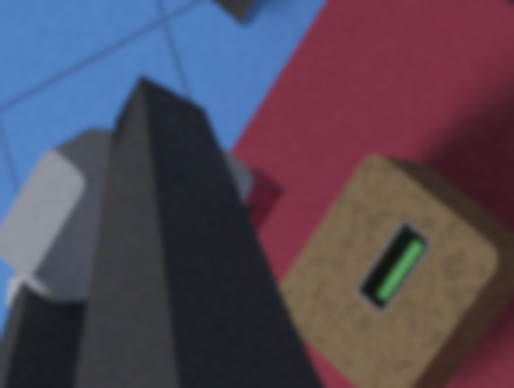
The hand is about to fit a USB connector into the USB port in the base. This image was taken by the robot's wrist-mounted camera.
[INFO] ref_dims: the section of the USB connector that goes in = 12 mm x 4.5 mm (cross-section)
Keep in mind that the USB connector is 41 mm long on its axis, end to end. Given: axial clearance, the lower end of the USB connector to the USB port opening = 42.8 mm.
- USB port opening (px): (393,267)
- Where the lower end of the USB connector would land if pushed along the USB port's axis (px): (402,225)
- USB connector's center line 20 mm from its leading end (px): (155,217)
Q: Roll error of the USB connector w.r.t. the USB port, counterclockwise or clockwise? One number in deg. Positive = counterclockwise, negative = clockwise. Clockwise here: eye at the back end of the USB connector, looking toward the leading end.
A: 1
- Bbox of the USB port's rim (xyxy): [356, 221, 430, 312]
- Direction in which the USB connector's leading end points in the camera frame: [0.51, 0.05, 0.86]
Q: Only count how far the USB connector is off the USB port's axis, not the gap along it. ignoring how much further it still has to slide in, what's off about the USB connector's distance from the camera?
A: it's too close
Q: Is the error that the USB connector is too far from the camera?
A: No
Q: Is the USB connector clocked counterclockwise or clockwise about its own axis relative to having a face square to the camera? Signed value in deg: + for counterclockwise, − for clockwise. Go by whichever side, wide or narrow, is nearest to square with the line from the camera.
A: -34
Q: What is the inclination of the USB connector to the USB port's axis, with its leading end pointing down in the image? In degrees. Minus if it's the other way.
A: 0
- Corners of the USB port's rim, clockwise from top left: (404,221), (430,242), (381,312), (356,290)
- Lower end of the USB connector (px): (246,220)
